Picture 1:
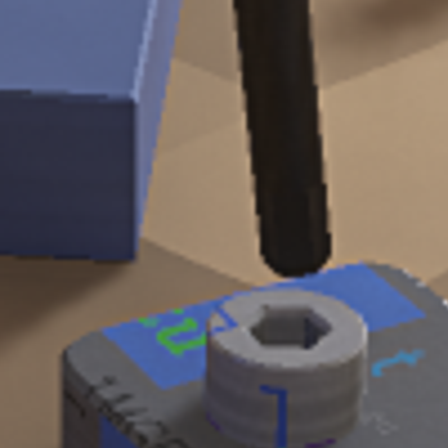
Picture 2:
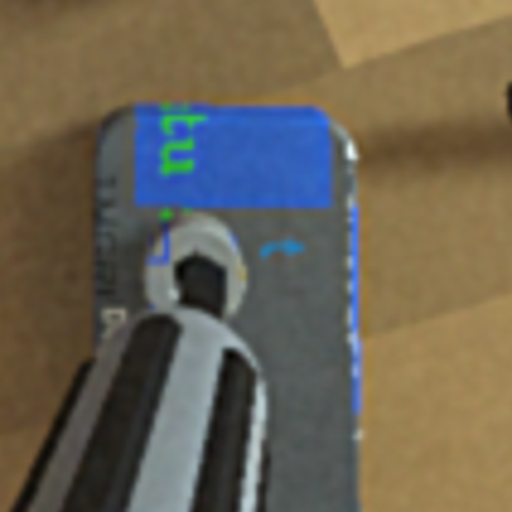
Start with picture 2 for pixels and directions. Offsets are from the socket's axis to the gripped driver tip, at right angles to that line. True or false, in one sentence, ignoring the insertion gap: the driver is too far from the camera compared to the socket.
False, it is not too far from the camera.

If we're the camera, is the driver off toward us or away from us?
toward us

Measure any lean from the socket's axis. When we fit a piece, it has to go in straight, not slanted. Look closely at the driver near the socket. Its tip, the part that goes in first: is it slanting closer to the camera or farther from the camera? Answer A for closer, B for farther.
B

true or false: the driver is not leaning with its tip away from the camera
false

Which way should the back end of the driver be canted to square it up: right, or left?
It should be canted right.

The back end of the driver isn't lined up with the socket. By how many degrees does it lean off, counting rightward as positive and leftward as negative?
-7.9°

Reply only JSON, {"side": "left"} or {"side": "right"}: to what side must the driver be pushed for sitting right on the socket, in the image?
{"side": "left"}

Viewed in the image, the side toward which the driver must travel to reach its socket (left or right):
Left
